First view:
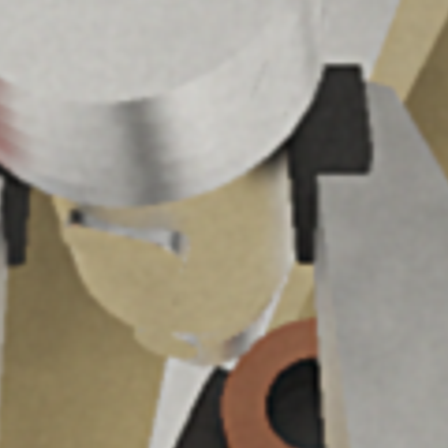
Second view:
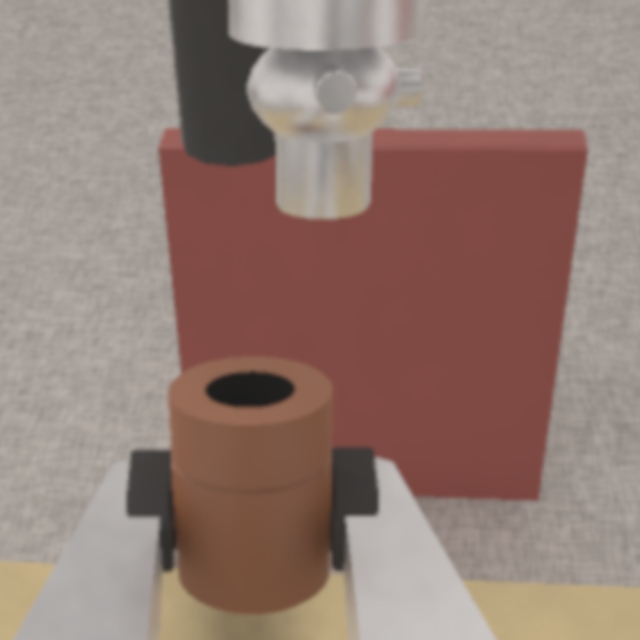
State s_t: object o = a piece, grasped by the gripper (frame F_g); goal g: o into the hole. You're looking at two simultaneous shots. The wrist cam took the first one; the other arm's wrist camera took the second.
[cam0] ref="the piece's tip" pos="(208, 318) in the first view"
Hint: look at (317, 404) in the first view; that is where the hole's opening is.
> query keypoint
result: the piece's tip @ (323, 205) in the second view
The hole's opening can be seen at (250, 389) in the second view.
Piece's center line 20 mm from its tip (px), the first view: (181, 211)
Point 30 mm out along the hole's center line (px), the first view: (295, 264)
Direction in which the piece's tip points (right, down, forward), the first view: [0.11, 0.45, 0.88]
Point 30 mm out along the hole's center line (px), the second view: (244, 103)
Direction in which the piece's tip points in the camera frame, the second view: [0.02, 0.85, 0.52]
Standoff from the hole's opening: 19.2 mm
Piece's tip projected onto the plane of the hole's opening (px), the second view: (321, 378)
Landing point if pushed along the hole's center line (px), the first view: (229, 402)
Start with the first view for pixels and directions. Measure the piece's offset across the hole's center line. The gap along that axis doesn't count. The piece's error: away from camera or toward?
Away from the camera.
